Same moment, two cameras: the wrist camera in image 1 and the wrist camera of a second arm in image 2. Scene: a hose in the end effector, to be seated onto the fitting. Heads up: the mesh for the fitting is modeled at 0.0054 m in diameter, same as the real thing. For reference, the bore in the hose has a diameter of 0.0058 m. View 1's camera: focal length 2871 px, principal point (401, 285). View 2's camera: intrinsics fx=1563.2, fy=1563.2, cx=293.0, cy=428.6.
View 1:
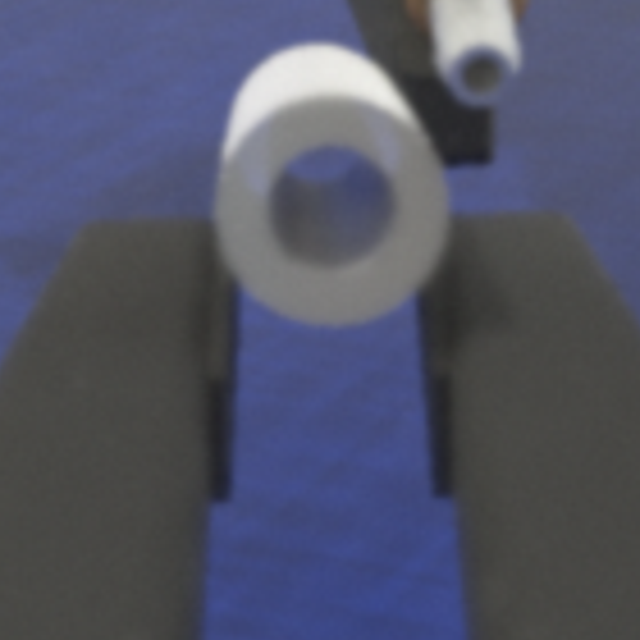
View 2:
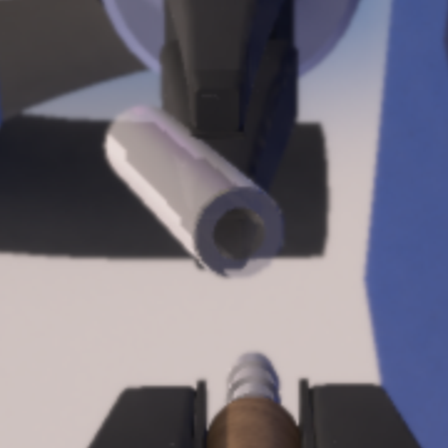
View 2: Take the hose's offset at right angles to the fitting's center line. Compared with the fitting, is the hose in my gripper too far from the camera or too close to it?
It's too close to the camera.

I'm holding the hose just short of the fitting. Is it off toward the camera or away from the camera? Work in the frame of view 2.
It's off toward the camera.

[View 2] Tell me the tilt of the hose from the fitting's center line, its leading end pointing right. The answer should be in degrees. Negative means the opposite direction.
16

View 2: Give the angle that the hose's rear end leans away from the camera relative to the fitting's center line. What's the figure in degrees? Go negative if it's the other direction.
1

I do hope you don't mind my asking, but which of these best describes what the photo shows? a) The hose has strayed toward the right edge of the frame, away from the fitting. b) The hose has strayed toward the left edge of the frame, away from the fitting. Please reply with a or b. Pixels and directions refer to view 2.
b
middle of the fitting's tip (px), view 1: (481, 75)
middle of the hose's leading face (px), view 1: (317, 132)
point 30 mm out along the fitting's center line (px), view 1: (512, 259)
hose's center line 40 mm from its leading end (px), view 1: (330, 198)
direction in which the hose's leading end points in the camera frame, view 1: [-0.04, -0.13, 0.99]
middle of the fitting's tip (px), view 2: (252, 370)
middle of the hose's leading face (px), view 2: (239, 234)
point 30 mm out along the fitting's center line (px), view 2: (251, 277)
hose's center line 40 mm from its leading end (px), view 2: (153, 152)
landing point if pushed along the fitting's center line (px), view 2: (238, 272)
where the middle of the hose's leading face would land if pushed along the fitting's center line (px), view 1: (316, 59)

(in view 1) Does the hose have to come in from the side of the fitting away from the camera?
No

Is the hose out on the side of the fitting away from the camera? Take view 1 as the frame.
No

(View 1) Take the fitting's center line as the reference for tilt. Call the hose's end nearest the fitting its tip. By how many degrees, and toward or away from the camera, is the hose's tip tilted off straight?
16 degrees, away from the camera.
